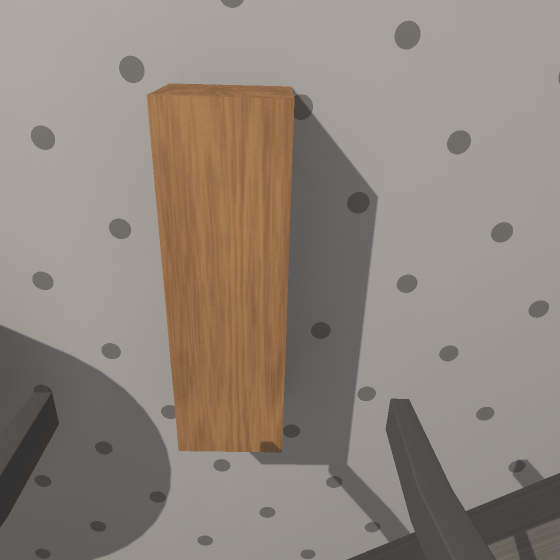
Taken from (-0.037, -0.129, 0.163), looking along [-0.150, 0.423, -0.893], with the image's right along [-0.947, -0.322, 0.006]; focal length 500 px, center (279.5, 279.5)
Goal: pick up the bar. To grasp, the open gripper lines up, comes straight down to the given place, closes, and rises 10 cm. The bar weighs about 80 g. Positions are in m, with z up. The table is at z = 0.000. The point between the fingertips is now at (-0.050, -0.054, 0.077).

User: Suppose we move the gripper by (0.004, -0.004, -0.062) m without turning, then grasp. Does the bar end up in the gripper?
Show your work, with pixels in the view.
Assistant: Open fingertips: (121, 266) and (344, 271)
Their height above the table: 0.015 m
Way in: clear.
The fingers overlap it by 0.015 m from their tips.
Width at the pads: 0.036 m
Once gripped, the pads press on it head-on.
Weight: about 80 g
Center of mass: (230, 283), 0.005 m horizontally from the middle of where it's gripped
The pads can hold that.
Answer: Yes.

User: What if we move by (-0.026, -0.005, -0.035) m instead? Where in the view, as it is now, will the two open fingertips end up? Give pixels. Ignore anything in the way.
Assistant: (198, 334) and (453, 339)

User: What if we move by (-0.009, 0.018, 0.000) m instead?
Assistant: (83, 474) and (390, 479)
